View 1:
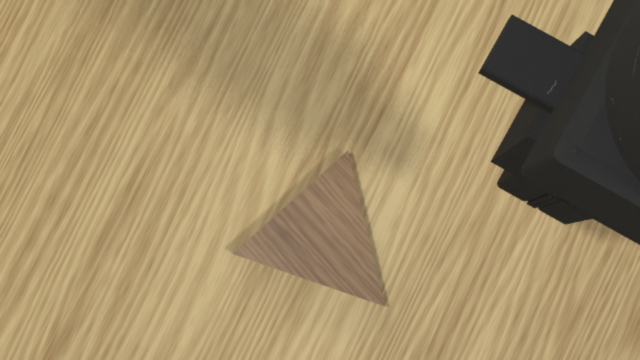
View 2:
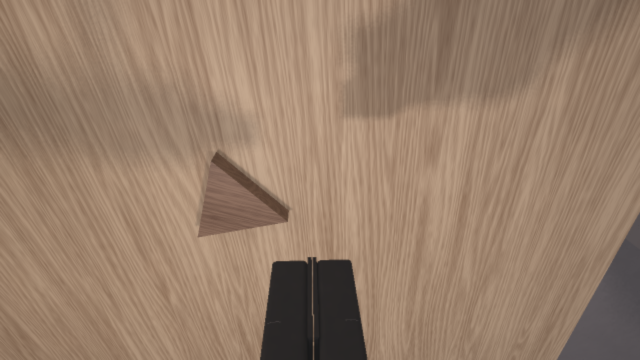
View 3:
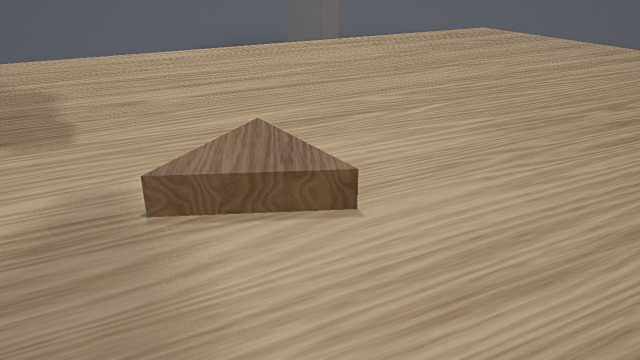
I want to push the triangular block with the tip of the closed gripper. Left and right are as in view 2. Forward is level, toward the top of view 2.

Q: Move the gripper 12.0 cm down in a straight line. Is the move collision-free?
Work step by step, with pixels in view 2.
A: Path of the gripper's tip: (312, 276) to (310, 147)
Height above the table: 13.7 cm to 1.7 cm
Nothing is in the way.
Answer: Yes
